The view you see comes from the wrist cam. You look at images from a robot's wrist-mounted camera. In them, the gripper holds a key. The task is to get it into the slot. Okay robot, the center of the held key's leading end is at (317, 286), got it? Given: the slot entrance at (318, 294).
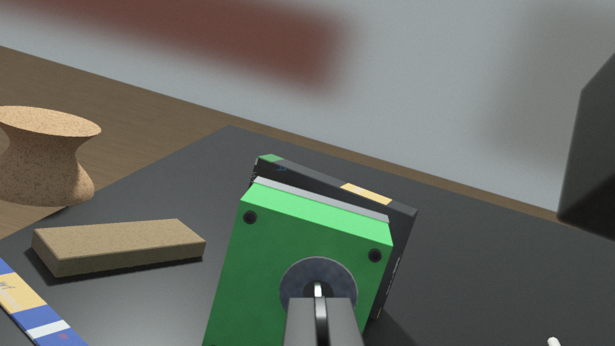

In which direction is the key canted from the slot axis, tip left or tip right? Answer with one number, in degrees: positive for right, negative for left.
-6.2
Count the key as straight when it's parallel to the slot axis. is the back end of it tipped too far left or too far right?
right
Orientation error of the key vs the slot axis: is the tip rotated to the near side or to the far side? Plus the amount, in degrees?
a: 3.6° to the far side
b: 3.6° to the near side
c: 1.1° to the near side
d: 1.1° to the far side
b
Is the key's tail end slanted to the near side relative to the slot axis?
No
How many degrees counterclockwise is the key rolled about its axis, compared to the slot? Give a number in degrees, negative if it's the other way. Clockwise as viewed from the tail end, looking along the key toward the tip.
15.6
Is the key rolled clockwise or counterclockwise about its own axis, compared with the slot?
Counterclockwise
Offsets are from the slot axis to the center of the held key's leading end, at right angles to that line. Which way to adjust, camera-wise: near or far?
Far.
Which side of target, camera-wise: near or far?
Near.
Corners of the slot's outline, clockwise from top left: (317, 286), (323, 287), (318, 302), (313, 300)
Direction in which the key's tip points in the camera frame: [-0.02, -0.29, 0.96]
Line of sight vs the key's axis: 30.1°
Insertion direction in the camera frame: [0.08, -0.21, 0.97]
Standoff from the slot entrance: 8.5 mm
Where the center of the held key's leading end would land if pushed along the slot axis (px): (318, 276)
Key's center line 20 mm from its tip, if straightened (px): (313, 312)
